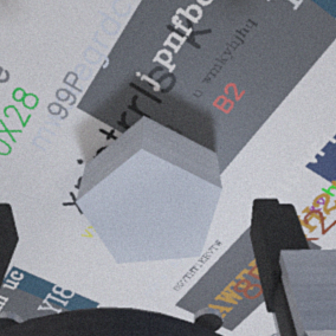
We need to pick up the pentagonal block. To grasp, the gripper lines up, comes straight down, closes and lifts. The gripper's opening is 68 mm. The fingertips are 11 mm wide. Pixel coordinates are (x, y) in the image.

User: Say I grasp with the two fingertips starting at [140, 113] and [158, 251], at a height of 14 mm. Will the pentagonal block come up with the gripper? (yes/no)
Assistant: yes
